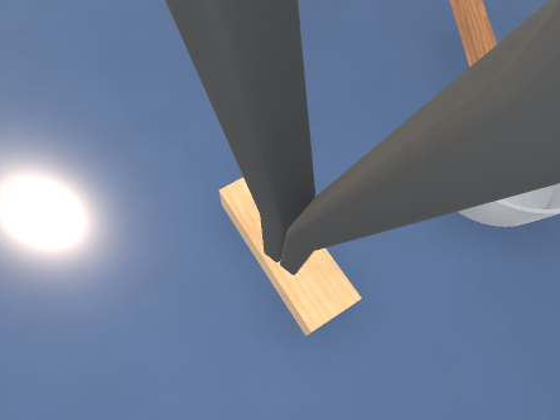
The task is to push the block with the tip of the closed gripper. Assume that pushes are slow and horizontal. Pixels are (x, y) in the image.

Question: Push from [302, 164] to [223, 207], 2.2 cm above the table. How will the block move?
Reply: It slides, and turns counterclockwise by about 35° (seen from above).
